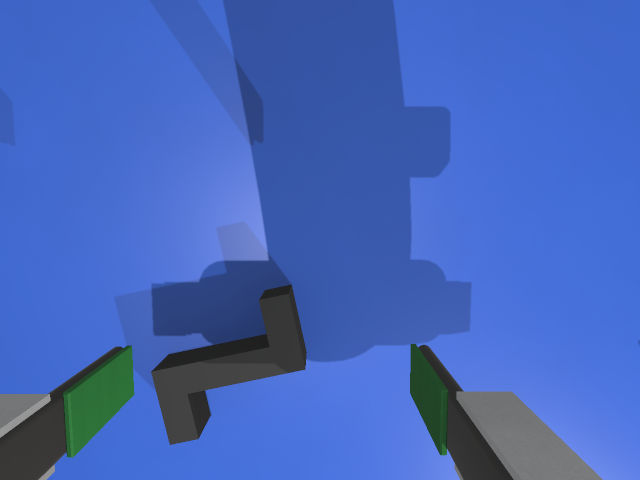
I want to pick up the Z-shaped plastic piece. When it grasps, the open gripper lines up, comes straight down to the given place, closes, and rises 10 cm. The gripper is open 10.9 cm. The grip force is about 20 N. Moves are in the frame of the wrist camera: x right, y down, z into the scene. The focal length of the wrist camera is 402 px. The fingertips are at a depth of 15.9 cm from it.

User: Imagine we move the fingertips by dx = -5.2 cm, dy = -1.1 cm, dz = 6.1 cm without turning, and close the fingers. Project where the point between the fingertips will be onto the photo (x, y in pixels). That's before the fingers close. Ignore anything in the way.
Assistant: (190, 313)

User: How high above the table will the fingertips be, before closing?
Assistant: 0.6 cm

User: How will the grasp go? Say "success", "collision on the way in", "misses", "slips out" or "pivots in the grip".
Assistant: collision on the way in

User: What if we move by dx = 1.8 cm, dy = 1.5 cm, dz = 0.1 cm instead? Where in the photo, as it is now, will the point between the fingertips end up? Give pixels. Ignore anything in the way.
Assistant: (317, 406)

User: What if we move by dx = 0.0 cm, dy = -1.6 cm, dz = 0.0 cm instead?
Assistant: (272, 327)

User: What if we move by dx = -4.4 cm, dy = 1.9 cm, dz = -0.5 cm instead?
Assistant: (156, 423)

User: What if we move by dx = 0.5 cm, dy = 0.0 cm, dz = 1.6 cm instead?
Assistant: (287, 356)
